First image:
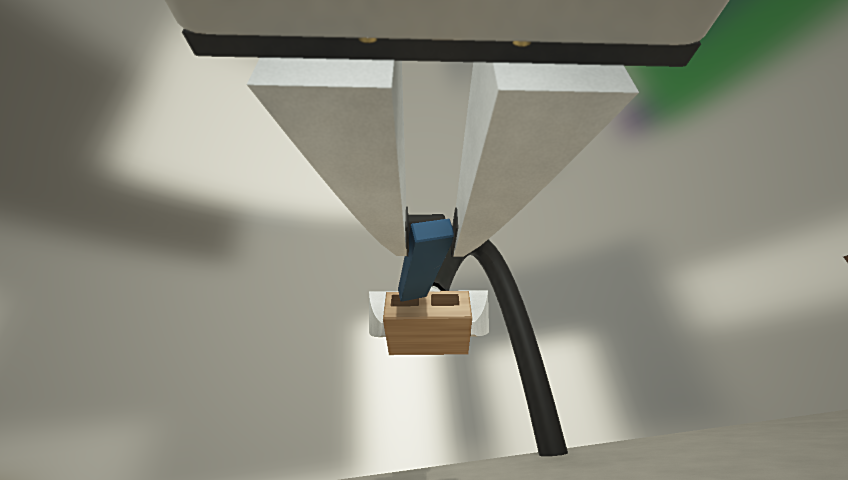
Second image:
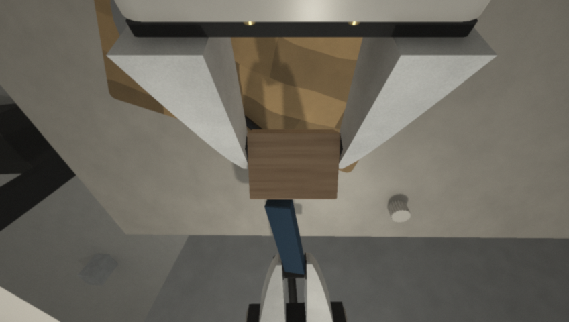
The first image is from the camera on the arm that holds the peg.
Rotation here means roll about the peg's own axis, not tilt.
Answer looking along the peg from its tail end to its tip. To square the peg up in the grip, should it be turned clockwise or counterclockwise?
clockwise

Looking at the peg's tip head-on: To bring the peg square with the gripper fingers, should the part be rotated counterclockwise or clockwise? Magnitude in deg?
counterclockwise, 13.7°

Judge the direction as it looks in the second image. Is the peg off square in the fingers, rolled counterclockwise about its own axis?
no
